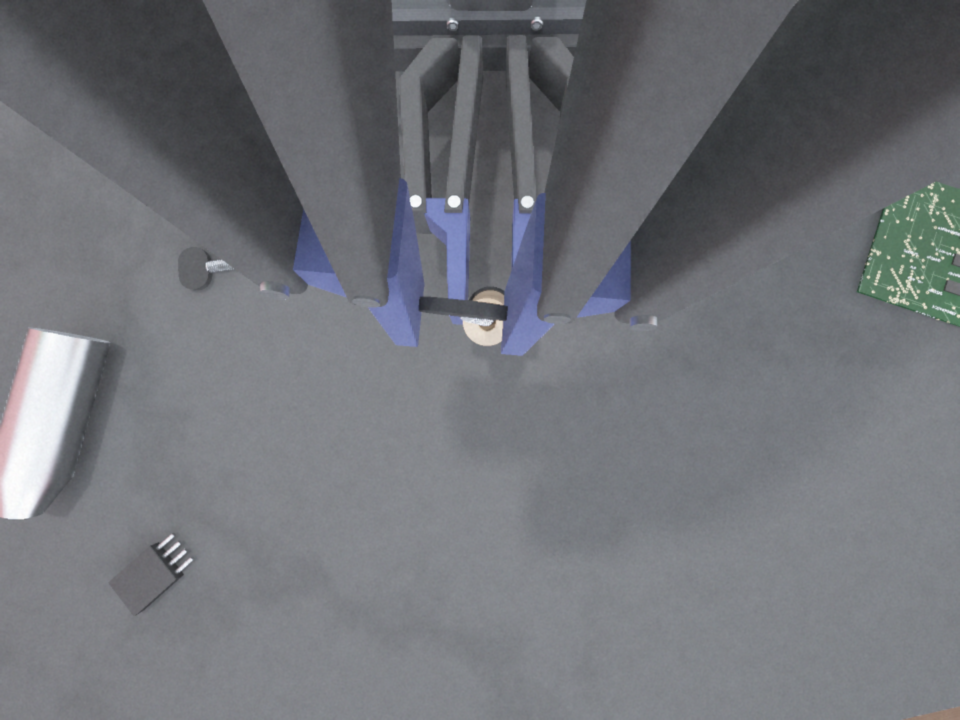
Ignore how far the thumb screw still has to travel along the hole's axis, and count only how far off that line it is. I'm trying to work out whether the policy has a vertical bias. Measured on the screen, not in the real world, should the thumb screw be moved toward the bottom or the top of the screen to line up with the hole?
Bottom

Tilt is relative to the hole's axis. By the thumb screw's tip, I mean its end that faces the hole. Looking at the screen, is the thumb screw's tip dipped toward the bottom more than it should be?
Yes

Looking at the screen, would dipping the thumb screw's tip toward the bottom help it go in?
No

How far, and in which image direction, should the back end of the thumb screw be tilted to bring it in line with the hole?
5° to the right

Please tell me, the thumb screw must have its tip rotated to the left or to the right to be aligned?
To the left.

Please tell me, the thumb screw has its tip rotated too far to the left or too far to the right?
Too far to the right.
